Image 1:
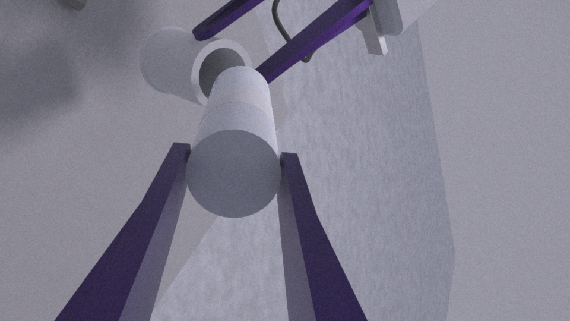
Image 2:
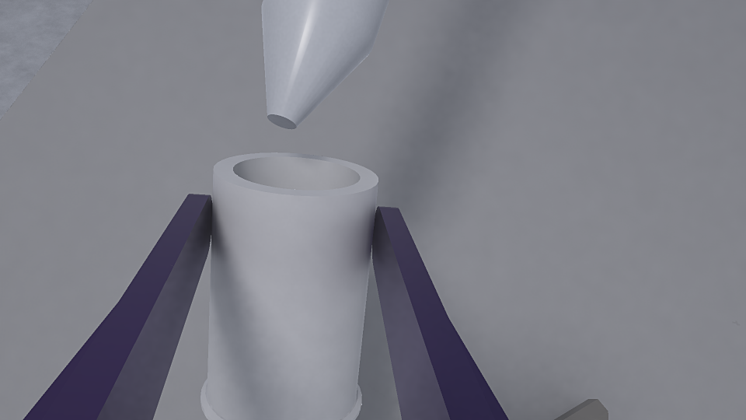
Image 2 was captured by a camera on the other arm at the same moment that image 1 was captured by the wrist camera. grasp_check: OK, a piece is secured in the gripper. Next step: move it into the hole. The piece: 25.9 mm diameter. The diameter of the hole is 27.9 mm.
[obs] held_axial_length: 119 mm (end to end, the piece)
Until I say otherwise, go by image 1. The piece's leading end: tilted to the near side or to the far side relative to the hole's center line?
Far side
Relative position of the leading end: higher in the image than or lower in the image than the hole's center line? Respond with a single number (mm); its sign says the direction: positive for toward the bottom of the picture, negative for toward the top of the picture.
+1.2
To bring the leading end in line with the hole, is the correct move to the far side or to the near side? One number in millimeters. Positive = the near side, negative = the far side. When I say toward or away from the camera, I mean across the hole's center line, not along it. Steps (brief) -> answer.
Image 1: leading end at (241, 84), hole at (223, 75)
Image 2: leading end at (281, 121), hole at (297, 172)
Let g be the gap along the axis, d the offset away from image 1's camera, and s the offset downward in image 1
s ≈ 1.2 mm
In image 1 it looks 9.7 mm out along the axis: 0.55 g + 0.84 d = 9.7
In image 2 it looks 10.3 mm out along the axis: 0.97 g - 0.17 d + 0.19 s = 10.3
Solving: g = 11.1 mm, d = 4.3 mm
So: +4.3
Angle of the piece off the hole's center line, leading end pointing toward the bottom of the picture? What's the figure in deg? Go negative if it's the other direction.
-12
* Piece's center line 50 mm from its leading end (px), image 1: (239, 110)
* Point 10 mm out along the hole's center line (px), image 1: (234, 79)
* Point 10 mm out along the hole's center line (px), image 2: (300, 127)
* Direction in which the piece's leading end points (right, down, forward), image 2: [-0.30, 0.92, -0.27]
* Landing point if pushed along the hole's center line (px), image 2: (278, 173)
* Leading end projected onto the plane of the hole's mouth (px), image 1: (229, 80)
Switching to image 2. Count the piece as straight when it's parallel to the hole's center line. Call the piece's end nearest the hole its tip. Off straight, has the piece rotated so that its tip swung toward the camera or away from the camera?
Toward the camera
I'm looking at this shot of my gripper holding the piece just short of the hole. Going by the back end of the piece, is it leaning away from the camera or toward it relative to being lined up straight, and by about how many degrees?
Away from the camera, 32°
